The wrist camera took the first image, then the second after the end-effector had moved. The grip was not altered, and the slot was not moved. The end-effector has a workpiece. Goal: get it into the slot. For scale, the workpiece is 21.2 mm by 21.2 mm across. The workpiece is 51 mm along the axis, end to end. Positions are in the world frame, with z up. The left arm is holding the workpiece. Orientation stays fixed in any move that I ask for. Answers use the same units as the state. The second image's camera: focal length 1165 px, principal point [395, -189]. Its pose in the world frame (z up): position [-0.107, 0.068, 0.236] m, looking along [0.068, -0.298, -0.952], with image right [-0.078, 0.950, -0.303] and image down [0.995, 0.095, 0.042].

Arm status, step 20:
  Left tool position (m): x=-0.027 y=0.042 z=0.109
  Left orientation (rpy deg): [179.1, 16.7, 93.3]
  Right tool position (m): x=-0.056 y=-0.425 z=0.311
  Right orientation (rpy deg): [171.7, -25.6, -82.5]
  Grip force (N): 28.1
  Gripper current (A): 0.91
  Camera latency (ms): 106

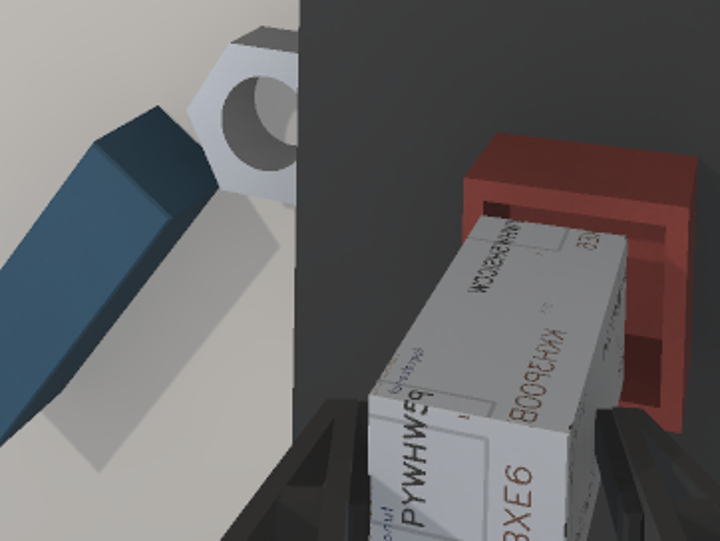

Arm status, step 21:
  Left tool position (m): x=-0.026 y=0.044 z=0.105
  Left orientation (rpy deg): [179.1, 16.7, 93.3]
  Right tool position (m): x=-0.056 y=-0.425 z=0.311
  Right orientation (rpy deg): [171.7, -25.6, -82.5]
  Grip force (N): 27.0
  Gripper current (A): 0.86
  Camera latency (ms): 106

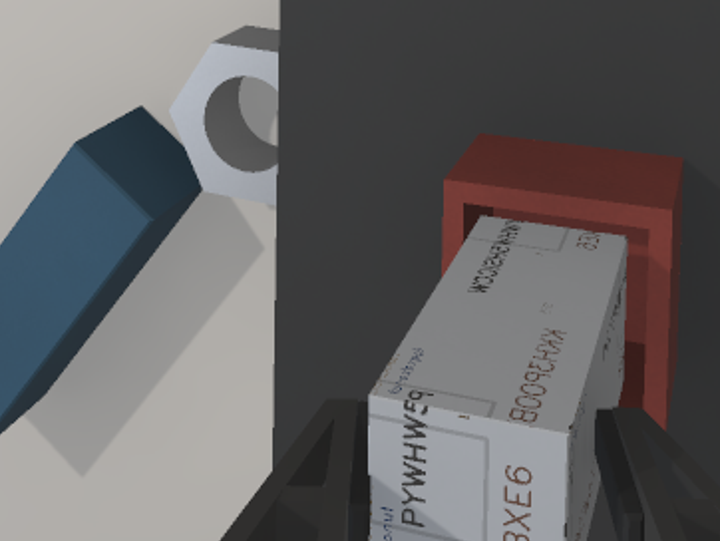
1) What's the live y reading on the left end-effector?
0.044
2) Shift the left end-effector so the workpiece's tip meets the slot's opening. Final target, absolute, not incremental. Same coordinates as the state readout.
x=-0.024 y=0.044 z=0.105
